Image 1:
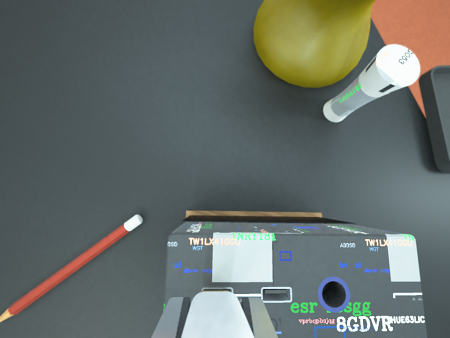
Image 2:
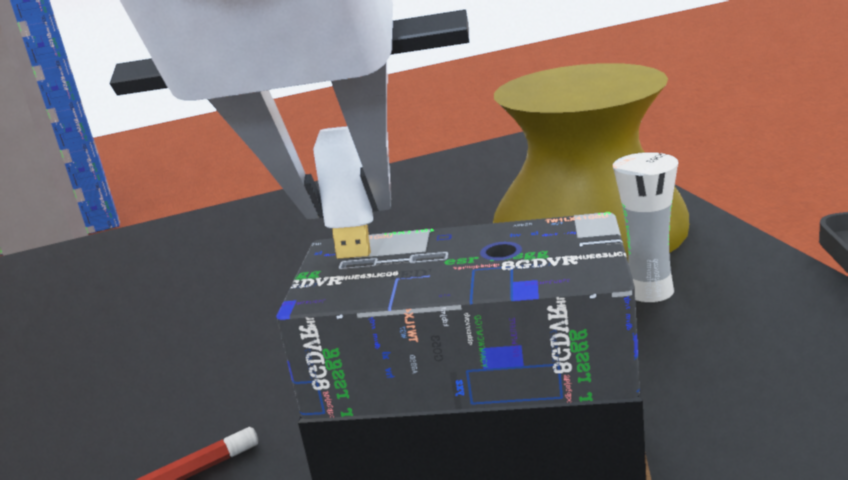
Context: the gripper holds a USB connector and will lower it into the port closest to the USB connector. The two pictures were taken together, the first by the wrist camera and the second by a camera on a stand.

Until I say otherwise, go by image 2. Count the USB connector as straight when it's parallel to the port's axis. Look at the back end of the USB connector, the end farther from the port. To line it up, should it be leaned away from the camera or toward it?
Toward it
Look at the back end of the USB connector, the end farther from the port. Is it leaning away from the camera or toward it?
Away
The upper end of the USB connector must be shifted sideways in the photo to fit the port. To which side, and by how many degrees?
Left, 3°
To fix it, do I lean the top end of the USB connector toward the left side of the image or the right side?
Left side
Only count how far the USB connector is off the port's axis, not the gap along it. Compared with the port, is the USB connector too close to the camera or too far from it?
Too far
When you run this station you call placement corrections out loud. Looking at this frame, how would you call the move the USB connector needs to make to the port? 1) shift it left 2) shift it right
2
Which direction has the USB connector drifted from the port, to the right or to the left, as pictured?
It has drifted to the left.
